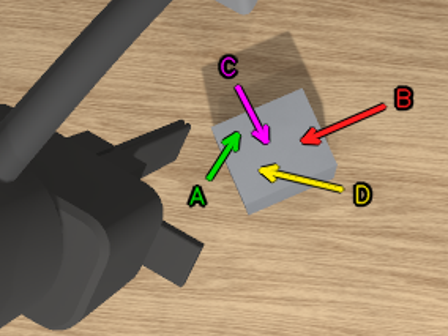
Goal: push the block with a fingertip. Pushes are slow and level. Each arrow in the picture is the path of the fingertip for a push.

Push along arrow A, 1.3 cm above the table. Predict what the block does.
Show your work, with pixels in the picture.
The push goes from (209, 178) to (236, 135).
In the picture, it goes mostly up.
The center of mass is at (274, 153).
The push's line passes left of the center of mass.
Pushing up, left of the center of mass, turns it clockwise.
Answer: It slides, and turns clockwise by about 30° (seen from above).
